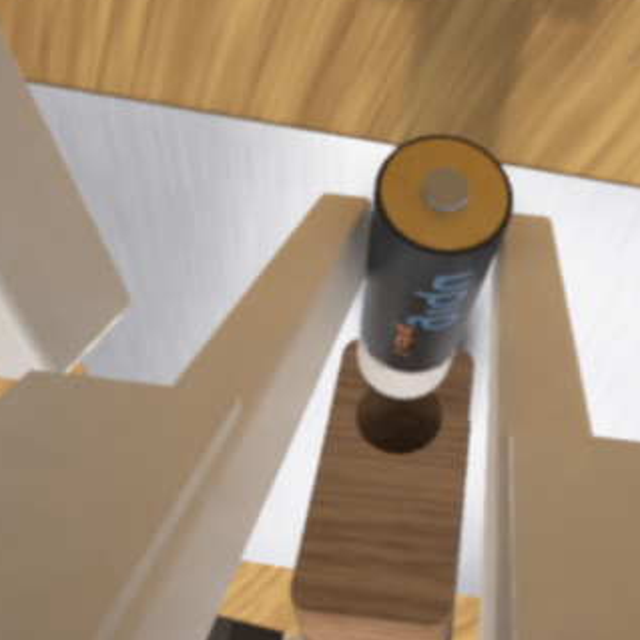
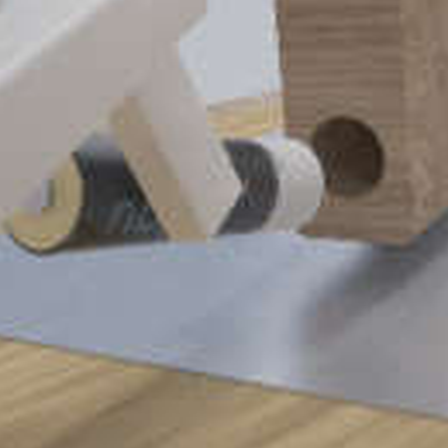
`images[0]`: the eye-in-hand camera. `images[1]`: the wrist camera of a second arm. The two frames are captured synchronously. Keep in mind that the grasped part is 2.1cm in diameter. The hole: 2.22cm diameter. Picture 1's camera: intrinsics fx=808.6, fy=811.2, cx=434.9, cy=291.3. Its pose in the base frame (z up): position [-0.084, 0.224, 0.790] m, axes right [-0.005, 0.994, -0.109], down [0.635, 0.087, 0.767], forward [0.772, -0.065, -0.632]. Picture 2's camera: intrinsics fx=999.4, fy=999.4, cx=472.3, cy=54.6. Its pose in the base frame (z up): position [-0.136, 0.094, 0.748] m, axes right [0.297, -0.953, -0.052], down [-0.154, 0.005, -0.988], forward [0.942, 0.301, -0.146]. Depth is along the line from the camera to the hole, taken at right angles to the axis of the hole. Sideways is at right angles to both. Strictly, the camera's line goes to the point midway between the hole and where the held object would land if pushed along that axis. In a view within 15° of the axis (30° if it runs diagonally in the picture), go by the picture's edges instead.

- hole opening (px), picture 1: [399, 415]
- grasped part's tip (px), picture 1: [403, 353]
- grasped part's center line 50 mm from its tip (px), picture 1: [429, 253]
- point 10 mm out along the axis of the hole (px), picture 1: [399, 394]
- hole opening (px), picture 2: [346, 157]
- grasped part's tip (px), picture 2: [287, 184]
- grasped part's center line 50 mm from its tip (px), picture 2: [127, 190]
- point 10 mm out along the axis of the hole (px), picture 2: [328, 167]
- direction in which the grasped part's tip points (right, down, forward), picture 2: [0.44, 0.09, 0.90]
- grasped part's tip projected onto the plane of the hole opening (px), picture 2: [342, 154]
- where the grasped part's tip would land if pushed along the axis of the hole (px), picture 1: [402, 418]
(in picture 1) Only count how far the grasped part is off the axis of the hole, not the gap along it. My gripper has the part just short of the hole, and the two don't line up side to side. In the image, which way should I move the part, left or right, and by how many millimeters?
Left, 1 mm
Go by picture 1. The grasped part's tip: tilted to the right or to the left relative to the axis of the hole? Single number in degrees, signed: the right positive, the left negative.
-4.6
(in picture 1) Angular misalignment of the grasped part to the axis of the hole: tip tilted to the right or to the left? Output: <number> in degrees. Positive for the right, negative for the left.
-4.6
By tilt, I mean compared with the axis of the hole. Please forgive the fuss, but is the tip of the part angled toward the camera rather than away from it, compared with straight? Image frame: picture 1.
No
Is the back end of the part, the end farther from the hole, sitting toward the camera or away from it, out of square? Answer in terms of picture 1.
Toward the camera
